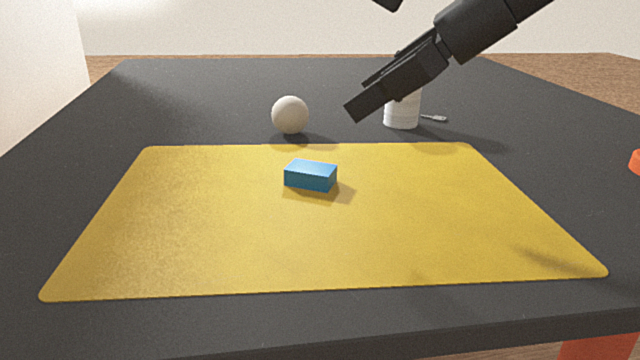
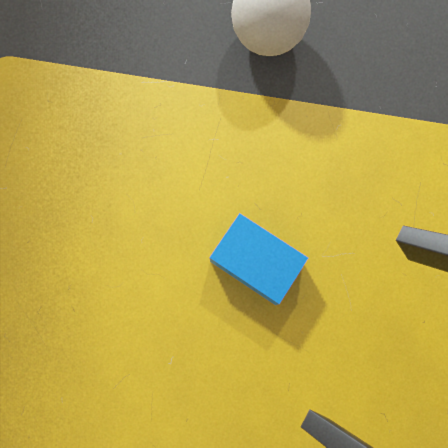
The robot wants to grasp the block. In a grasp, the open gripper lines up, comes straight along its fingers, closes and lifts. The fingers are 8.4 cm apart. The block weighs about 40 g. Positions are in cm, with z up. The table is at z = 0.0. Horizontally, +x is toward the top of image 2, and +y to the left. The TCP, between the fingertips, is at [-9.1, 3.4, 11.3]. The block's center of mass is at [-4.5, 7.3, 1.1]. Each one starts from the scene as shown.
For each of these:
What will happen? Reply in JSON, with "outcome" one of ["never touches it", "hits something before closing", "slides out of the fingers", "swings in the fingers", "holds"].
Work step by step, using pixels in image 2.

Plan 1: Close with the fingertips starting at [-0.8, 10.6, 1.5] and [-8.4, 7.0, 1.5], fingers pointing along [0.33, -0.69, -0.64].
Open fingertips: [209, 206] and [262, 316]
Their height above the table: 1.5 cm
Way in: clear.
The fingers overlap it by 1.6 cm from their tips.
They meet a corner or a slope.
That's too steep for friction to hold.
Answer: {"outcome": "slides out of the fingers"}

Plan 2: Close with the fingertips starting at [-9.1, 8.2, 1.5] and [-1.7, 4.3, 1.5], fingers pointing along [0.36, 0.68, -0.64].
Open fingertips: [245, 326] and [300, 218]
Their height above the table: 1.5 cm
Way in: clear.
The fingers overlap it by 1.7 cm from their tips.
Width at the pads: 3.8 cm
Once gripped, the pads press on it head-on.
Weight: about 40 g
Center of mass: [257, 259]
The pads can hold that.
Answer: {"outcome": "holds"}

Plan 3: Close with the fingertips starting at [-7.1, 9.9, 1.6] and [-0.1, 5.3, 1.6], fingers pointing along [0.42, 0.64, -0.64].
Open fingertips: [219, 296] and [284, 196]
Their height above the table: 1.6 cm
Way in: clear.
The fingers overlap it by 2.2 cm from their tips.
Width at the pads: 3.6 cm
Once gripped, the pads press on it head-on.
Weight: about 40 g
Center of mass: [257, 259]
The pads can hold that.
Answer: {"outcome": "holds"}

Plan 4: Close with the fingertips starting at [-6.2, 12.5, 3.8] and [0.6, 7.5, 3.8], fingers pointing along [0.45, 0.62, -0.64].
Open fingertips: [178, 279] and [256, 177]
Their height above the table: 3.8 cm
Way in: clear.
Between the pads: nothing. They close 1.2 cm to the side of it.
Answer: {"outcome": "never touches it"}

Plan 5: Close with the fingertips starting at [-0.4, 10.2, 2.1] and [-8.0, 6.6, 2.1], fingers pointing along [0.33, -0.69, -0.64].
Open fingertips: [215, 199] and [269, 310]
Their height above the table: 2.1 cm
Way in: clear.
The fingers overlap it by 1.3 cm from their tips.
They meet a corner or a slope.
That's too steep for friction to hold.
Answer: {"outcome": "slides out of the fingers"}
